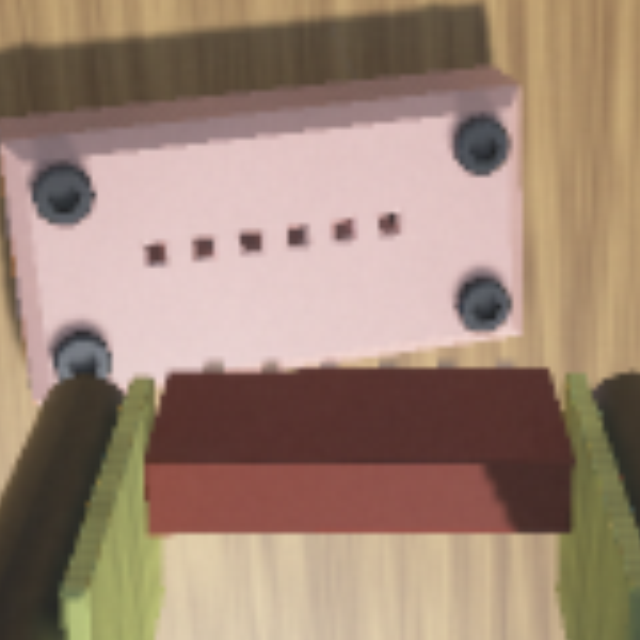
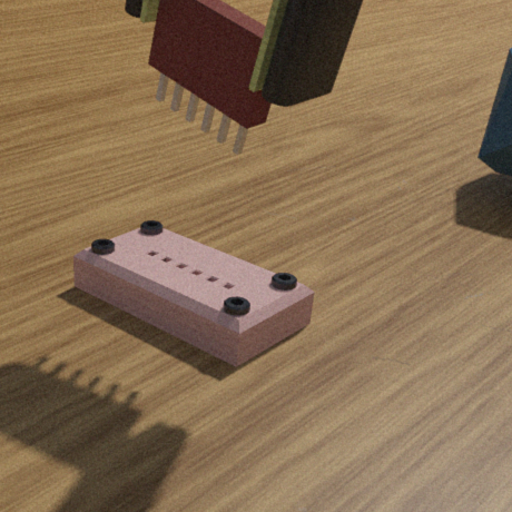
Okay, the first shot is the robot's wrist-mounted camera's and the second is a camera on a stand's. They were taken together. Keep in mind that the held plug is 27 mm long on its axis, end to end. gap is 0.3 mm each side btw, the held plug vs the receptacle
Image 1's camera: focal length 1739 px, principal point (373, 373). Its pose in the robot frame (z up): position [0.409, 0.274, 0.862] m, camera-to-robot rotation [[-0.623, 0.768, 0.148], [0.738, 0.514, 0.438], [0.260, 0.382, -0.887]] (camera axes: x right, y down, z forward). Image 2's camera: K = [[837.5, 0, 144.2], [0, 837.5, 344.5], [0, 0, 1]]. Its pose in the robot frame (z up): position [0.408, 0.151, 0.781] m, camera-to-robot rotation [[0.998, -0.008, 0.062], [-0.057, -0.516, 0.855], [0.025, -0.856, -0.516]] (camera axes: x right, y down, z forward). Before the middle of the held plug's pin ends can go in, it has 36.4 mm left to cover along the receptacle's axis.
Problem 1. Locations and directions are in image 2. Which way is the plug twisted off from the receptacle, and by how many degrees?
Clockwise, 3°

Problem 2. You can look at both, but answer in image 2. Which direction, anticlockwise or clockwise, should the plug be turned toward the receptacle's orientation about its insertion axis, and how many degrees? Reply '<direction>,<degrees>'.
anticlockwise,3

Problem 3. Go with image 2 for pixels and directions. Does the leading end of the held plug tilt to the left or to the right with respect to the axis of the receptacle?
left

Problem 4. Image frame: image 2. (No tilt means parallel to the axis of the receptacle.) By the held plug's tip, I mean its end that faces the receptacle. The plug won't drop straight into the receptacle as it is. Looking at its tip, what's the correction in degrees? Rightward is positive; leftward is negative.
+9°

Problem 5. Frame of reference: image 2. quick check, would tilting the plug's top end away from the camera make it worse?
no
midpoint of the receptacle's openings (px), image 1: (274, 239)
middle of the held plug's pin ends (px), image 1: (359, 368)
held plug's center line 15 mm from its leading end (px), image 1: (359, 435)
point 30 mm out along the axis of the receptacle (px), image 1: (344, 342)
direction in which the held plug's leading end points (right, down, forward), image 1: [-0.01, -0.36, 0.93]
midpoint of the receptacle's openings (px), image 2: (188, 268)
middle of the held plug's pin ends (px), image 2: (197, 125)
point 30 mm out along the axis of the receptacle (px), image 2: (195, 152)
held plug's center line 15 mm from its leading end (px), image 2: (211, 63)
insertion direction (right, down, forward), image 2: [-0.02, 0.86, 0.52]
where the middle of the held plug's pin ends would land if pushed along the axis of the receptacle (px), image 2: (189, 269)
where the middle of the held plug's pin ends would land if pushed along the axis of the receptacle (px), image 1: (272, 238)
